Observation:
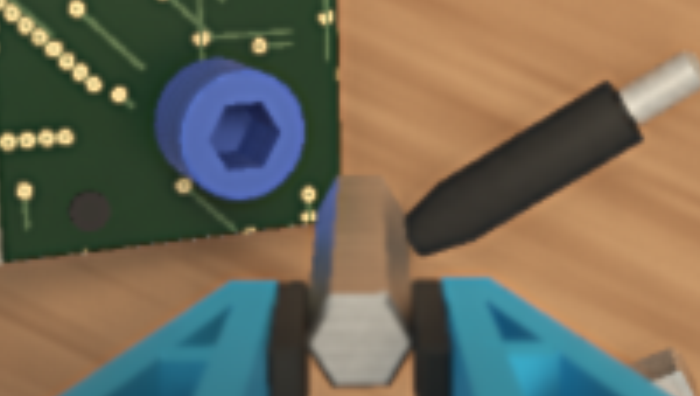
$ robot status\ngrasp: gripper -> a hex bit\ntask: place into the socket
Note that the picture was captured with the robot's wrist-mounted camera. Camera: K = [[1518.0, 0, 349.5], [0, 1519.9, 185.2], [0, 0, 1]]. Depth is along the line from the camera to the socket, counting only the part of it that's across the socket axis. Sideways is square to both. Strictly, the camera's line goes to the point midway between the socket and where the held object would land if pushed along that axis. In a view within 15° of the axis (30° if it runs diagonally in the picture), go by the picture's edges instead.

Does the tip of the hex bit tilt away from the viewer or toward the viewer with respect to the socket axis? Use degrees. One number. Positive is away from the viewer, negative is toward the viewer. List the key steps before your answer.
Tip at (360, 210)
30 mm back along its center line: (360, 298)
If it were straight, that would be at (500, 288)
The difference has a component of 103.0 px toward the viewer
At about 10.13 px/mm, that's 103.0 / 10.13 = 10.2 mm
Its rear end leans asin(10.2 / 30) = 20° that way, so its tip points away from the viewer
=> +20

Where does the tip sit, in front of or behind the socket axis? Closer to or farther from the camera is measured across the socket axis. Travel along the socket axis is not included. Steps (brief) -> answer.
Tip at (360, 210), socket at (244, 136)
Gap along the axis ≈ 32.5 mm
Pushed straight in, it lands at (253, 151)
Its miss has a component of 14.9 px away from the viewer
Scale that way ≈ 7.59 px/mm
Offset = 14.9 / 7.59 = 2.0 mm
=> Behind

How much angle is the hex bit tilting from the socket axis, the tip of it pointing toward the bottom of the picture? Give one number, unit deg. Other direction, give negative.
-12
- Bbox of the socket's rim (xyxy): [210, 102, 279, 170]
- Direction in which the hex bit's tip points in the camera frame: [0.01, -0.23, 0.97]
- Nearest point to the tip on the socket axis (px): (350, 192)
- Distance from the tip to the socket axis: 2.2 mm
